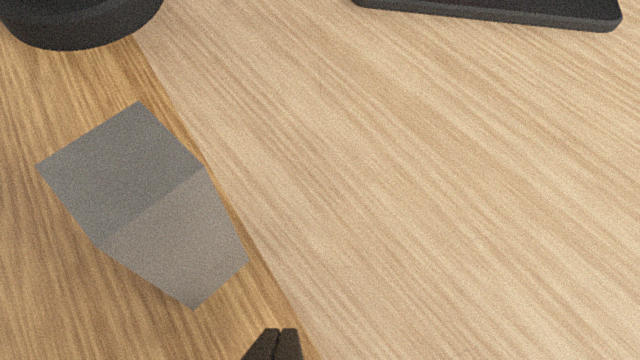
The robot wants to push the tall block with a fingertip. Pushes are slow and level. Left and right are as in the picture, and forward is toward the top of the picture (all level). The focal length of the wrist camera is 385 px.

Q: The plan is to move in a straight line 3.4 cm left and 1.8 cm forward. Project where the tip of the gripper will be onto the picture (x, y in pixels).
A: (185, 286)

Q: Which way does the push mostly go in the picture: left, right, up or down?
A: left

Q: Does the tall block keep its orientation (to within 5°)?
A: No
